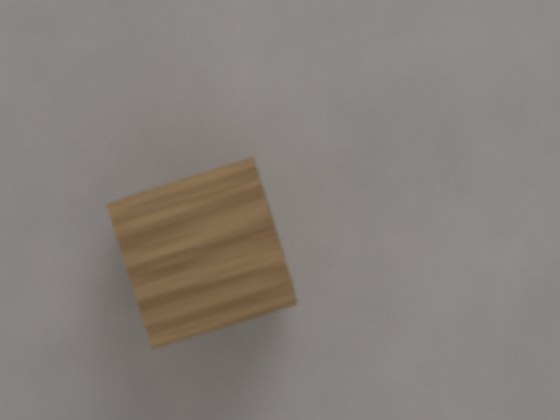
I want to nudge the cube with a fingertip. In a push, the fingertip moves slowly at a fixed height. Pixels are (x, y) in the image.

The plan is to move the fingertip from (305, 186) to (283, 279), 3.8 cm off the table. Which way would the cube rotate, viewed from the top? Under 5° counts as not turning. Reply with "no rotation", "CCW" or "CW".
CW
